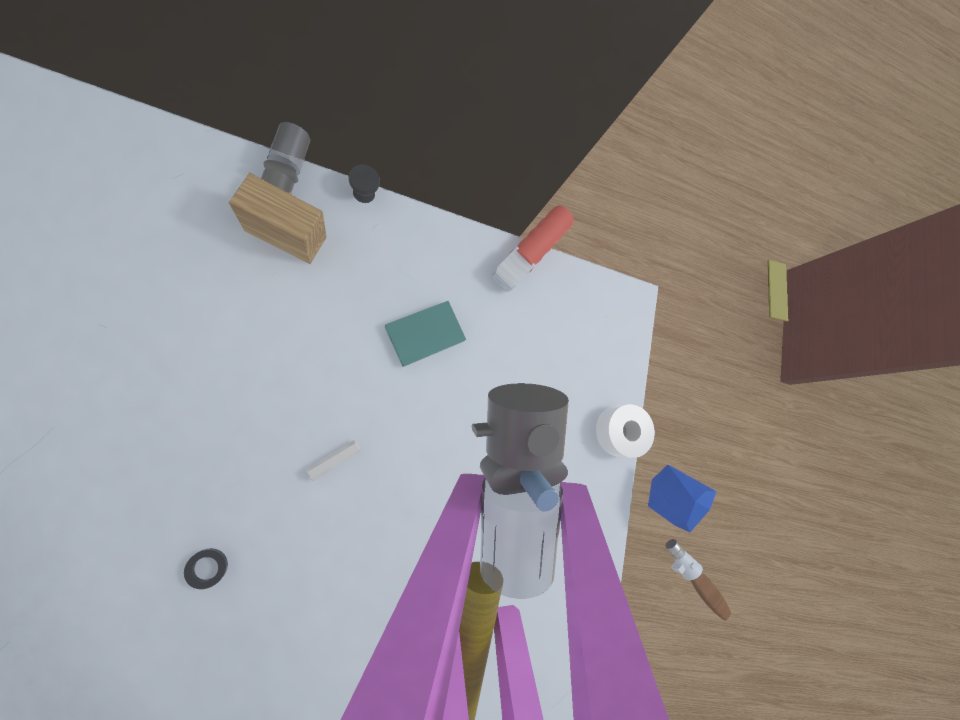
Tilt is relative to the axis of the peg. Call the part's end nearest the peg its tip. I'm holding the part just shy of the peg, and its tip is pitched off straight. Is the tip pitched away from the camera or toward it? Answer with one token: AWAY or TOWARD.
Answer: AWAY
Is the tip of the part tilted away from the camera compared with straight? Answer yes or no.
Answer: yes
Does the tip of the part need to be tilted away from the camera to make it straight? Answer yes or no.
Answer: no
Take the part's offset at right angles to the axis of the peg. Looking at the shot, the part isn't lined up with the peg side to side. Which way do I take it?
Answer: Left
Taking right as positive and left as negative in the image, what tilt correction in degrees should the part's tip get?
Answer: -7.1°
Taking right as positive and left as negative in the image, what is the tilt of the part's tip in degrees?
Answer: 7.1°
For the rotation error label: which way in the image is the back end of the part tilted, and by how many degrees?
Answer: Left, 7.1°
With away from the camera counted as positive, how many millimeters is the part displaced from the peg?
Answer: -1.6 mm
